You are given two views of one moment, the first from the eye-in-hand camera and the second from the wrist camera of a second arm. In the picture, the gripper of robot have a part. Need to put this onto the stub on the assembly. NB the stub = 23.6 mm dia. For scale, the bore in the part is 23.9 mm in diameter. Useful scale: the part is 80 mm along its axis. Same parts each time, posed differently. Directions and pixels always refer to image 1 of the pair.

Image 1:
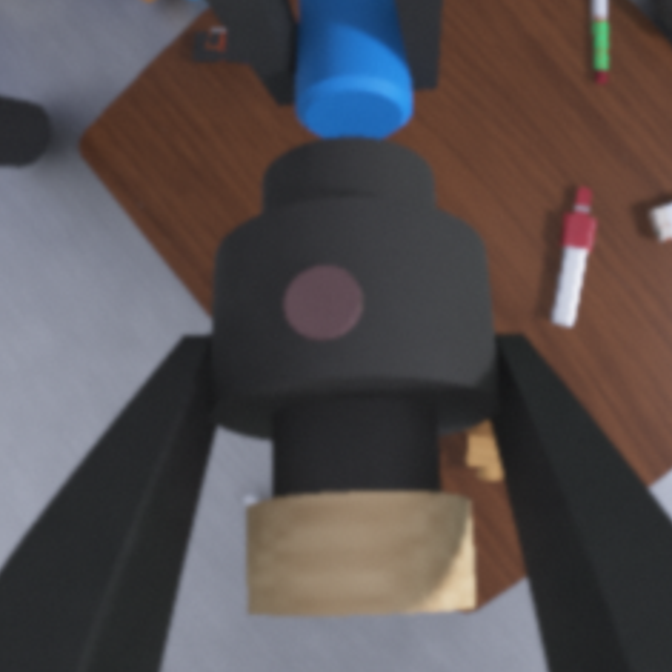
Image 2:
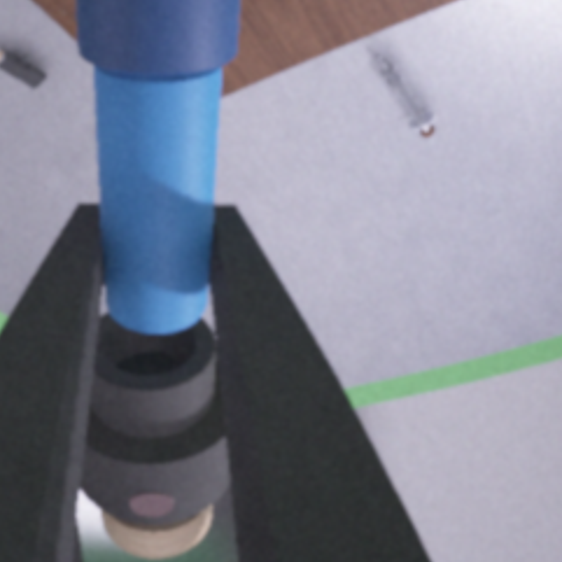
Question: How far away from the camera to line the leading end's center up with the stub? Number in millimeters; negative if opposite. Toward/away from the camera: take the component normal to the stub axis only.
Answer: -2.2

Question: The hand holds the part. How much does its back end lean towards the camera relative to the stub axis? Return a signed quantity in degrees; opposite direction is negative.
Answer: 3
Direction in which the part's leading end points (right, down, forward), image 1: [-0.03, -0.96, 0.28]

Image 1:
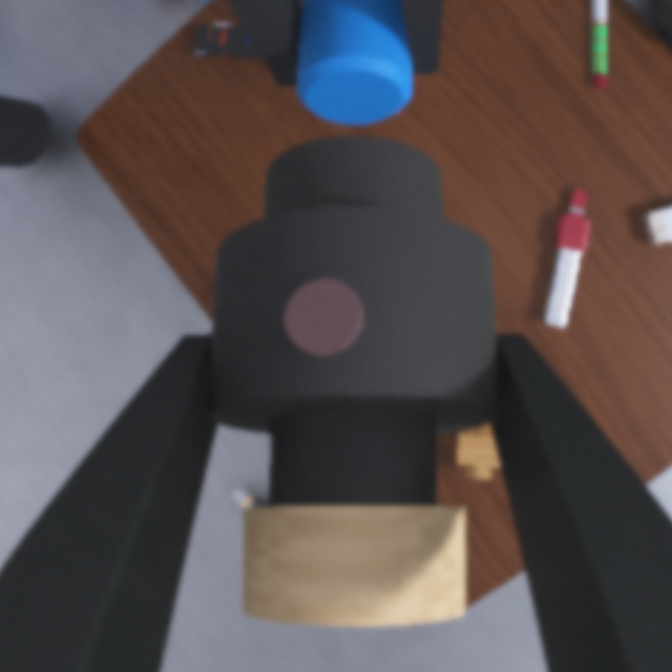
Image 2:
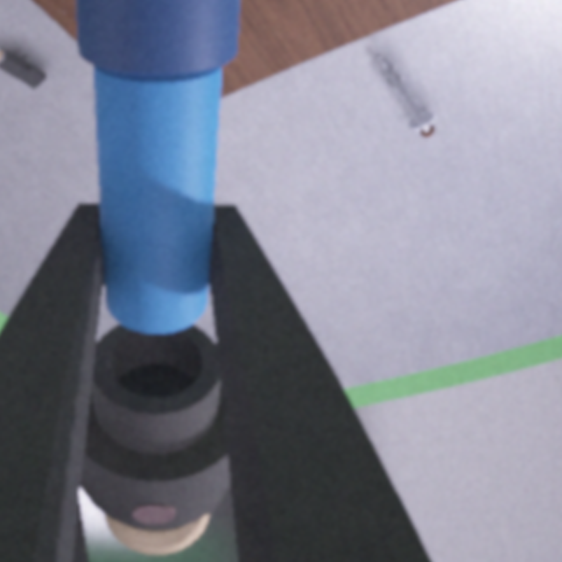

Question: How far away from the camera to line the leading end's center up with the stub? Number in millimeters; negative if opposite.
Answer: 0.0

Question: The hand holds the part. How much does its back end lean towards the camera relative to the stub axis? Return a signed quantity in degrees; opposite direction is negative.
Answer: -2
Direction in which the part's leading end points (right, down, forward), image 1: [0.00, -0.98, 0.20]

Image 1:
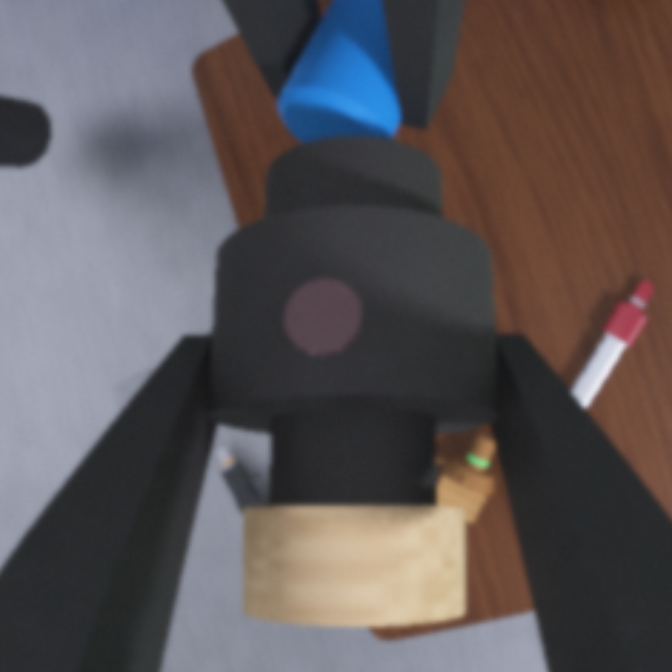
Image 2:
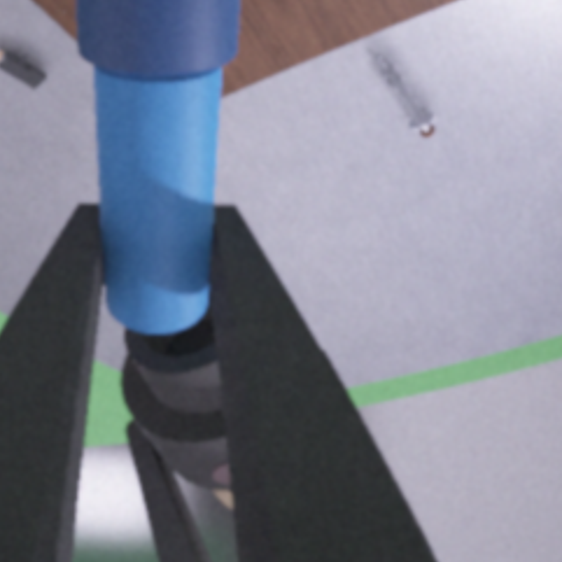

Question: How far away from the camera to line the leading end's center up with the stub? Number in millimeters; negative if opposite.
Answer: -0.1
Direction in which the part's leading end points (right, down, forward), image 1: [0.00, -0.98, 0.20]

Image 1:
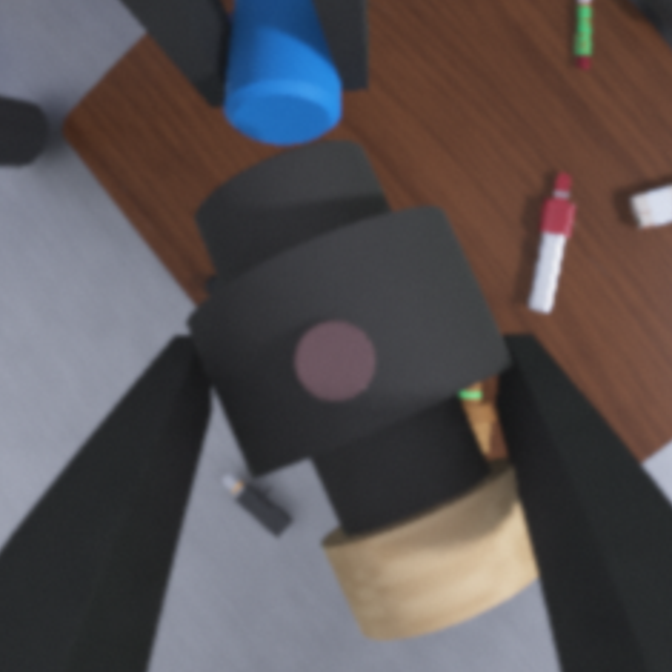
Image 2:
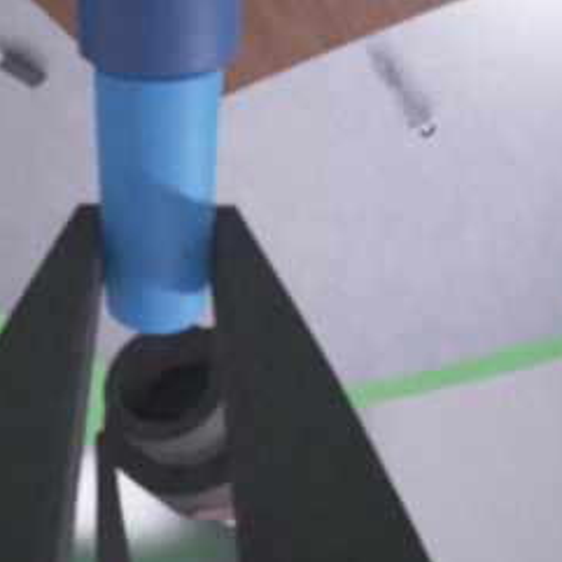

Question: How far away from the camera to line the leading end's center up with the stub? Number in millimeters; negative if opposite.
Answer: 6.9

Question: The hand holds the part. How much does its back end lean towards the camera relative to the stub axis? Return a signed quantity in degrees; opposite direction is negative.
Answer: -7
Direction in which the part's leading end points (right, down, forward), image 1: [-0.40, -0.91, 0.03]
